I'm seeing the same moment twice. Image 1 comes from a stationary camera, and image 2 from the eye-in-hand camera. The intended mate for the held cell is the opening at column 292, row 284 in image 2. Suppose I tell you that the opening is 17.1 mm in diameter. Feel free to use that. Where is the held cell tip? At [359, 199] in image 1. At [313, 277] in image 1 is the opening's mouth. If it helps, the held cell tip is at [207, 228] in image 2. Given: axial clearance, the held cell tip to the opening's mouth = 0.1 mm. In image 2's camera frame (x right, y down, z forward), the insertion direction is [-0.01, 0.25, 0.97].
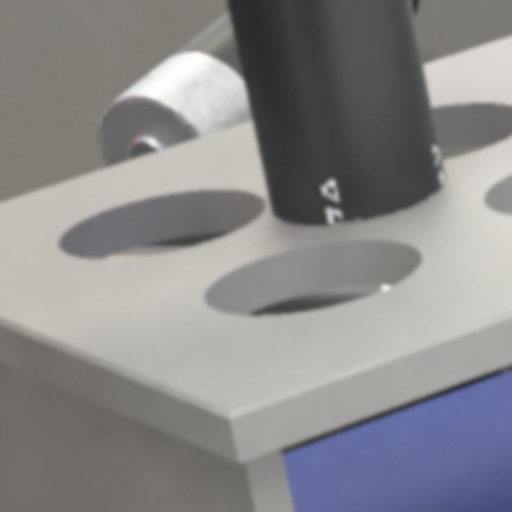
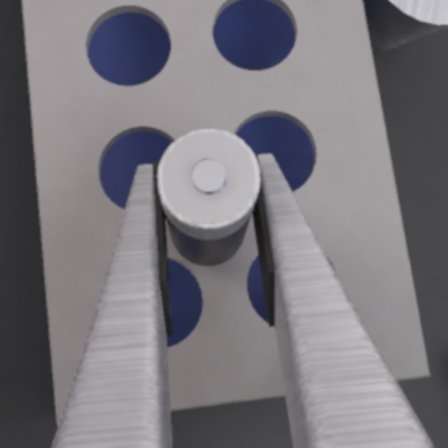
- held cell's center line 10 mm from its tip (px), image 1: [335, 80]
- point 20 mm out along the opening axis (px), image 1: [260, 27]
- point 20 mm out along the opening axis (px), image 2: [303, 274]
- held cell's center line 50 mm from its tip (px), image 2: [208, 177]
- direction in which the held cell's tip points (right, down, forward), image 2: [-0.01, 0.25, 0.97]
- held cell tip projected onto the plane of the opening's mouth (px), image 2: [207, 228]
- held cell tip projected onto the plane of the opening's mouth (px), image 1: [360, 200]
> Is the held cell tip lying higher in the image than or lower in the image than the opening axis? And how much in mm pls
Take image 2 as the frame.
higher, 10 mm
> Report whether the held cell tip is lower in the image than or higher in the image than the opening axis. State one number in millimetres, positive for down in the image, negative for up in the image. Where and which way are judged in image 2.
-10
